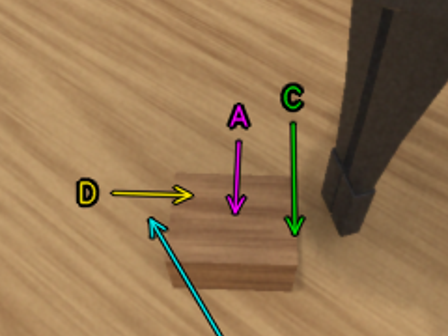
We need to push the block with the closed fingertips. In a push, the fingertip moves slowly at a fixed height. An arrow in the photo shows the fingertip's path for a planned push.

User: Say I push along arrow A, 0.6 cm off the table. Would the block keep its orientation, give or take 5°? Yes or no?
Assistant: Yes
